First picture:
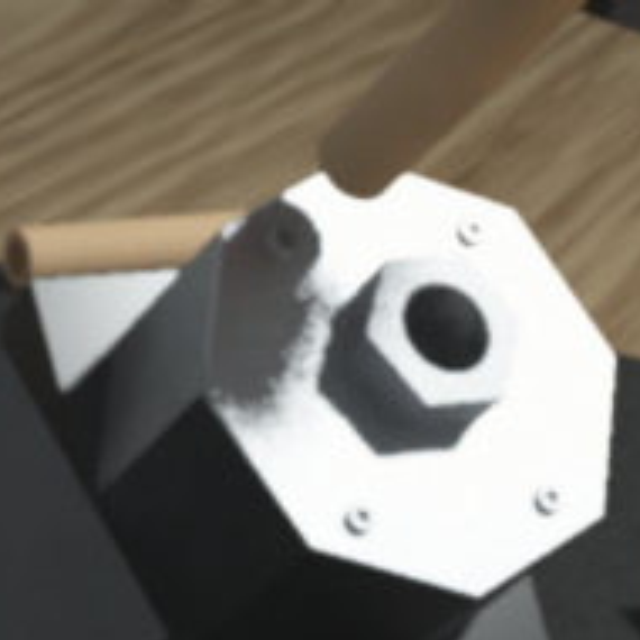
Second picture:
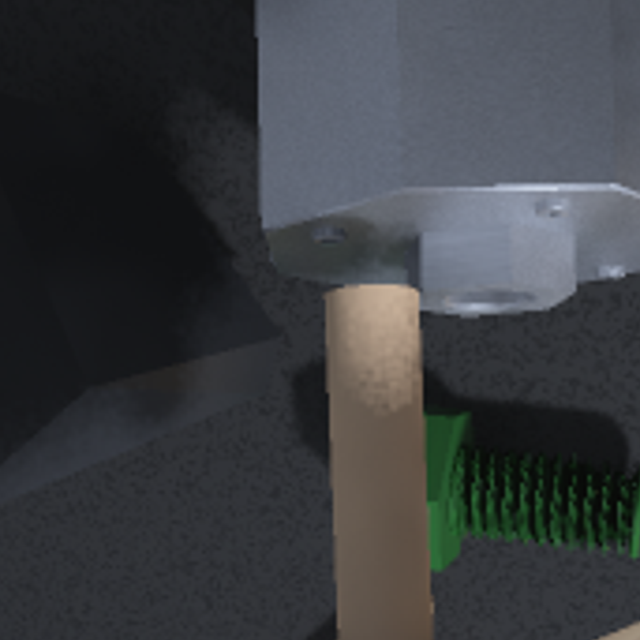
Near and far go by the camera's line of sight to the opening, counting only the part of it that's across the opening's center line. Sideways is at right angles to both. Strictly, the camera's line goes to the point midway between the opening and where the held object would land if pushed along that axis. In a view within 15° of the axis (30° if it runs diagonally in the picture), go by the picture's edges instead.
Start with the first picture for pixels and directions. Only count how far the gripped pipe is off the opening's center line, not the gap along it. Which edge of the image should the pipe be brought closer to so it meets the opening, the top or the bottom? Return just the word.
bottom
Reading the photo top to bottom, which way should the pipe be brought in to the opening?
Toward the bottom
